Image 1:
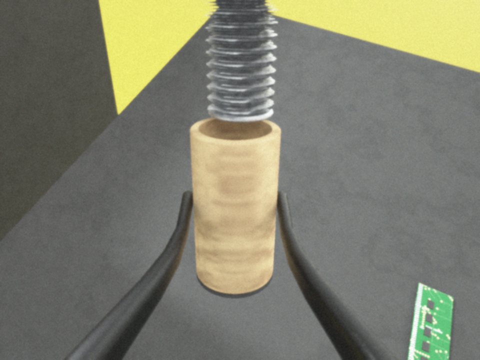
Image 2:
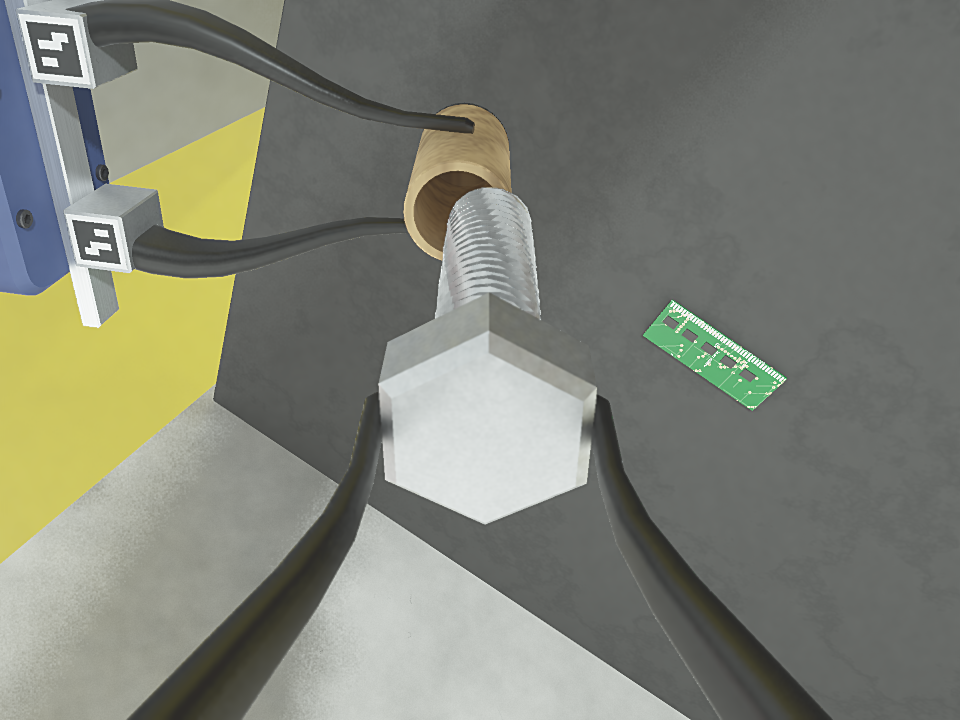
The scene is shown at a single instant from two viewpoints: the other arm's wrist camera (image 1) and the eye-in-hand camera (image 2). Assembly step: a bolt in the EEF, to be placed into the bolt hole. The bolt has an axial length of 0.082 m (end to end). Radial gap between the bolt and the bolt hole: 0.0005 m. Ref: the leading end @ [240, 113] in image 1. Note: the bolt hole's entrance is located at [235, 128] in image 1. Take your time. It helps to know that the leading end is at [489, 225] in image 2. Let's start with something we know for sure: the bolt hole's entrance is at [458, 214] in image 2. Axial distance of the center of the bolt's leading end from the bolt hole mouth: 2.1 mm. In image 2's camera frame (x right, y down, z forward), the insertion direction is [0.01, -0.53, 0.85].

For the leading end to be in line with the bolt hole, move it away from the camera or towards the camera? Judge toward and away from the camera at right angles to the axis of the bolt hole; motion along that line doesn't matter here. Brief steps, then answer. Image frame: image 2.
Image 2: leading end at [489, 225], bolt hole at [458, 214]
Image 1: leading end at [240, 113], bolt hole at [235, 128]
Let g be the gap along the axis, d the offset away from image 2's camera, and s the offset to the right in image 2
s ≈ 7.5 mm
In image 2 it looks 1.8 mm out along the axis: 0.37 g + 0.93 d - 0.05 s = 1.8
In image 1 it looks 4.2 mm out along the axis: 0.95 g + 0.31 s = 4.2
Solving: g = 2.0 mm, d = 1.6 mm
Answer: towards
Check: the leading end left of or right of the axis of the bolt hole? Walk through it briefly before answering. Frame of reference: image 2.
Leading end at [489, 225], bolt hole at [458, 214]
Gap along the axis ≈ 2.1 mm
Pushed straight in, it lands at [489, 222]
Its miss has a component of 31.6 px right
Scale that way ≈ 4.24 px/mm
Offset = 31.6 / 4.24 = 7.5 mm
Answer: right
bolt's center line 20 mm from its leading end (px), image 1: [241, 43]
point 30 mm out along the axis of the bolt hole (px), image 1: [236, 13]
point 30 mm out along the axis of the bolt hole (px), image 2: [452, 269]
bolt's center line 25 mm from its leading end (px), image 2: [488, 272]
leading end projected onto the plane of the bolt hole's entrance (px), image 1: [240, 120]
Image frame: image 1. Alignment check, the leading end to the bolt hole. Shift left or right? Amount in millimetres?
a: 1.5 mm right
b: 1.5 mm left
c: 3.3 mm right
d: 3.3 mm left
b
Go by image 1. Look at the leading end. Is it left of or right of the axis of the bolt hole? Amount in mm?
1.5 mm right
